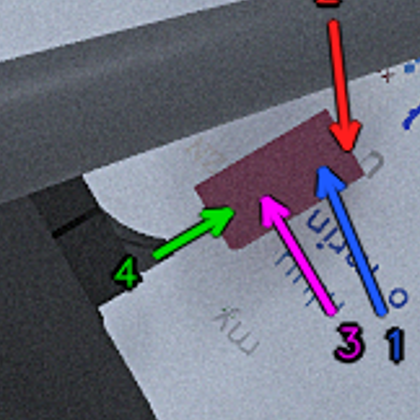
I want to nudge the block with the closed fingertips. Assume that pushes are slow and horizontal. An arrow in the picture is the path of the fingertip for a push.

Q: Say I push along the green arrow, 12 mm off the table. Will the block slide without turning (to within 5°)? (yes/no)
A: yes

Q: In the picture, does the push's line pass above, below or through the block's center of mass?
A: Through it
